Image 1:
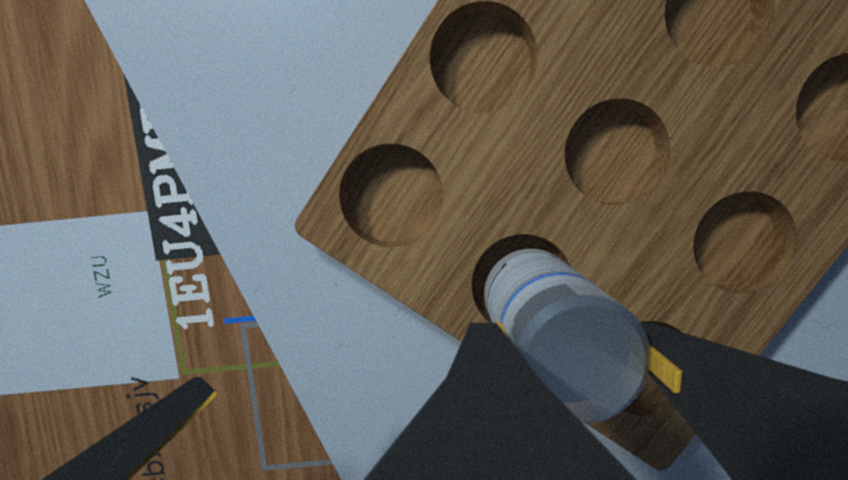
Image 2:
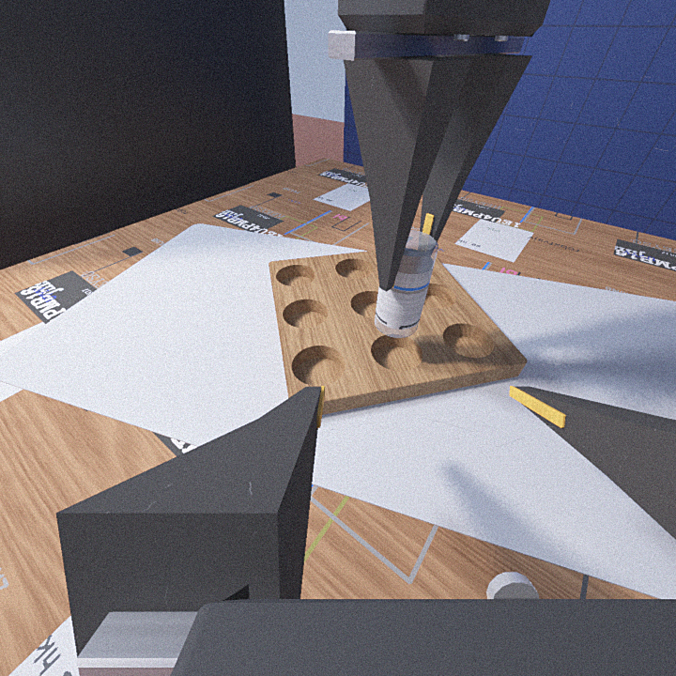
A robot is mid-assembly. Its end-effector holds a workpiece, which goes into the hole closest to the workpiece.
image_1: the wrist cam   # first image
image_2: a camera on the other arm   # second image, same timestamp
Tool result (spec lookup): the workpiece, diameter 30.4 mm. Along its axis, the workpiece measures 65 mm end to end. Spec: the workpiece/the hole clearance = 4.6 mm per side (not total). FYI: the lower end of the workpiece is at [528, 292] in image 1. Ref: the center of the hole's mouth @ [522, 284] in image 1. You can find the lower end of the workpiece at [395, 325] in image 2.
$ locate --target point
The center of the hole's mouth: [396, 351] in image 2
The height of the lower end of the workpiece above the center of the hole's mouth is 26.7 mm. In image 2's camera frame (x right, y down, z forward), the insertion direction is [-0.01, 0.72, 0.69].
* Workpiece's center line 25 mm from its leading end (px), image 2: [401, 296]
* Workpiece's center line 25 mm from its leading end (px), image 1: [544, 312]
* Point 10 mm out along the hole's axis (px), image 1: [527, 290]
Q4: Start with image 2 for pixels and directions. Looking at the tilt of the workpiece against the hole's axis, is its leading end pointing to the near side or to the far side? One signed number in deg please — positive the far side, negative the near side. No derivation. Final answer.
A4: -0.1
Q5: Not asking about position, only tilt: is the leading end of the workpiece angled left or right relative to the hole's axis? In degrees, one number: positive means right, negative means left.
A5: -0.4
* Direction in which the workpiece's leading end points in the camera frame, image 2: [-0.02, 0.72, 0.69]
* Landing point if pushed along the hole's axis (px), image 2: [390, 351]
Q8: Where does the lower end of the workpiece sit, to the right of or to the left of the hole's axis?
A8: Left
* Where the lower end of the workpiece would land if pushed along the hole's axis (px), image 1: [515, 275]
